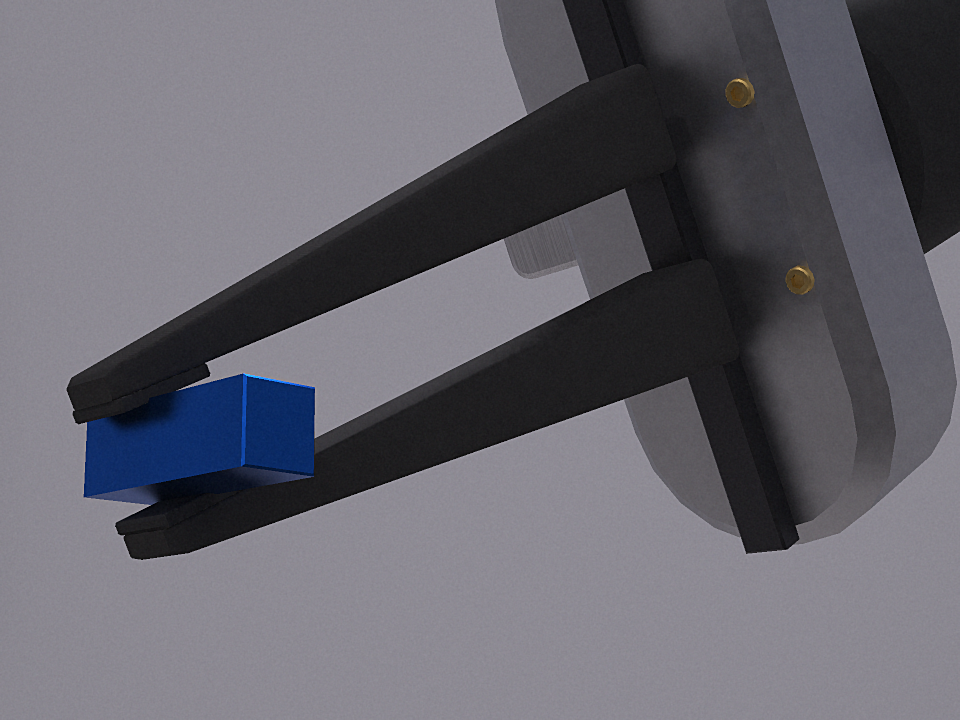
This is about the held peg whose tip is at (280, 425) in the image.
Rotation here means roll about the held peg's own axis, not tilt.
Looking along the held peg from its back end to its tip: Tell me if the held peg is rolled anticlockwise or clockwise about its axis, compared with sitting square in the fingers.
anticlockwise

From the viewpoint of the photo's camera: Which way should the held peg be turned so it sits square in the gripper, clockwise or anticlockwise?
anticlockwise
